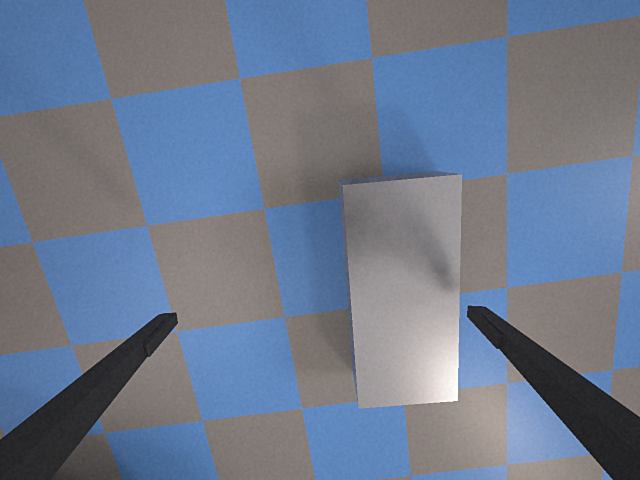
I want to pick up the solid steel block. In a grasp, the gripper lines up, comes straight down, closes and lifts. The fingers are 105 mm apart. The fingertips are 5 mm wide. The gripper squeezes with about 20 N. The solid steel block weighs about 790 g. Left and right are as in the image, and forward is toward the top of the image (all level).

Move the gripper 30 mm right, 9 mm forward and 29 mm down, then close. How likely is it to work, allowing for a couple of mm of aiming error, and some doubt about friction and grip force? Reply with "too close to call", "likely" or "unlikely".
likely

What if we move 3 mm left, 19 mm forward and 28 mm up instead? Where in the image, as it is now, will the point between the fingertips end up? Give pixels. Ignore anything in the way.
(313, 298)

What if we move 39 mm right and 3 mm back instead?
(428, 321)
